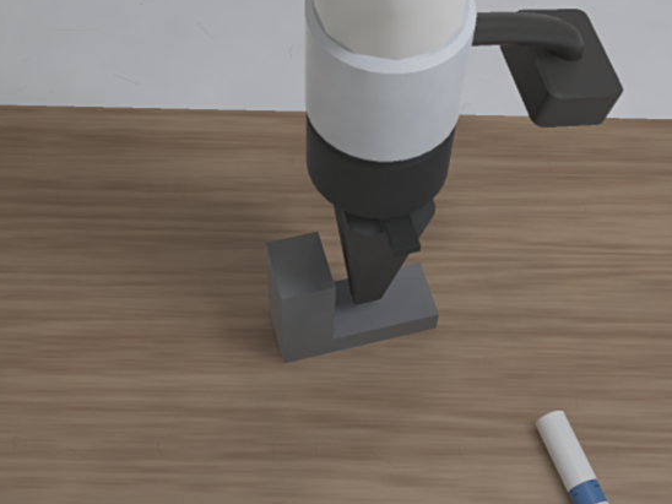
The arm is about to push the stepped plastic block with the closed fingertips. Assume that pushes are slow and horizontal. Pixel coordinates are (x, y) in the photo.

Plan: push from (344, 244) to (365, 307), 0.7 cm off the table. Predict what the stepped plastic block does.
It slides, and turns clockwise by about 25° (seen from above).

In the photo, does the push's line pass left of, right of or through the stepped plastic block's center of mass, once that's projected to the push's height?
Right of it
